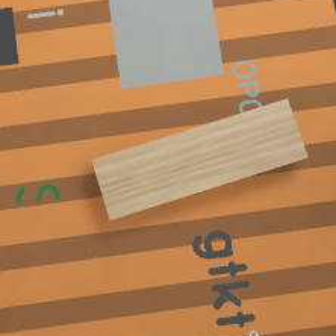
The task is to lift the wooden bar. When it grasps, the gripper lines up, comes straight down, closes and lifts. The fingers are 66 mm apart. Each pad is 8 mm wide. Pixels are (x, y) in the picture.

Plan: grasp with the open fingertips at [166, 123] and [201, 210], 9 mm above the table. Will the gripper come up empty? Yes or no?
No
